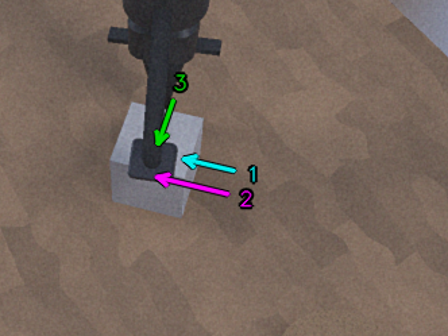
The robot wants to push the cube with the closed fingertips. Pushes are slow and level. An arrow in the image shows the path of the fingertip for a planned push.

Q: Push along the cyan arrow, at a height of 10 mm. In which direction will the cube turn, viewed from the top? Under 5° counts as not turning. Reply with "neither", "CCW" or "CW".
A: CCW

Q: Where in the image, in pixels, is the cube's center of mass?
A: [156, 160]

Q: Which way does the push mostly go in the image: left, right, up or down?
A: left

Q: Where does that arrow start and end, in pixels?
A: From [234, 170] to [184, 159]
